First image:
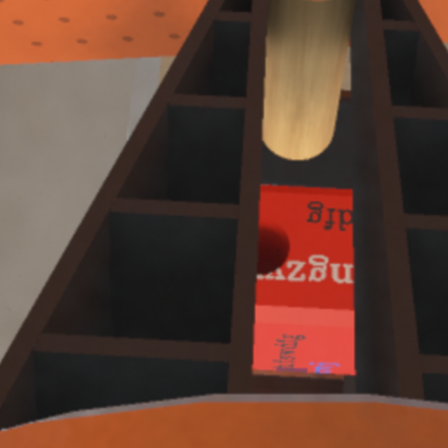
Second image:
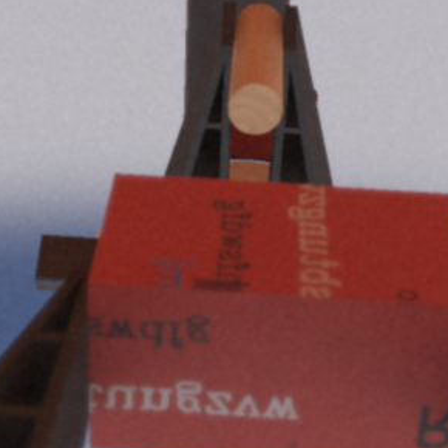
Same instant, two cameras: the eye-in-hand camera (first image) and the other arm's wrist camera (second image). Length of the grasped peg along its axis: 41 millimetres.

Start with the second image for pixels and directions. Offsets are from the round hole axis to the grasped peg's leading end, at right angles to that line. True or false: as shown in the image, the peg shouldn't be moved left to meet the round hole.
True
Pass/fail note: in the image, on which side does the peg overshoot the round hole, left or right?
Left
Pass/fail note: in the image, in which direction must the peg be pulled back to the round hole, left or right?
Right
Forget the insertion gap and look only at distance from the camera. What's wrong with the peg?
Too far from the camera.
